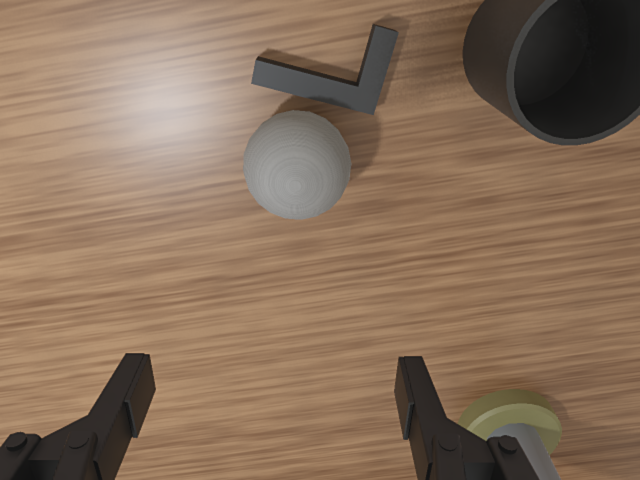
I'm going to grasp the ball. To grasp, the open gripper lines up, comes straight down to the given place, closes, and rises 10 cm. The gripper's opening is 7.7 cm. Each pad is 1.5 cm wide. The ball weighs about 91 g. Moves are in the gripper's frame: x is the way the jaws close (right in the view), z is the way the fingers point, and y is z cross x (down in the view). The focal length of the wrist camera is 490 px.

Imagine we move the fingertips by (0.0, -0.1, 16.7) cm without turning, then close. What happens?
It's held firmly, and lifts cleanly.

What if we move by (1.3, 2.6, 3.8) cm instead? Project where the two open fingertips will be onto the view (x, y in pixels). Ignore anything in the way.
(220, 354) and (407, 356)

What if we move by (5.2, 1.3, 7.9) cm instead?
(314, 274) and (476, 276)

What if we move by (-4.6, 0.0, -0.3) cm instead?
(2, 376) and (252, 378)

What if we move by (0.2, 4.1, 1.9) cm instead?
(186, 416) and (383, 418)

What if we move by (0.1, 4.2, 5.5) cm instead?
(202, 354) and (371, 356)

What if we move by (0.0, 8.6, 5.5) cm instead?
(208, 424) and (362, 425)

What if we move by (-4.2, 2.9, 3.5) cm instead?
(82, 363) and (272, 365)
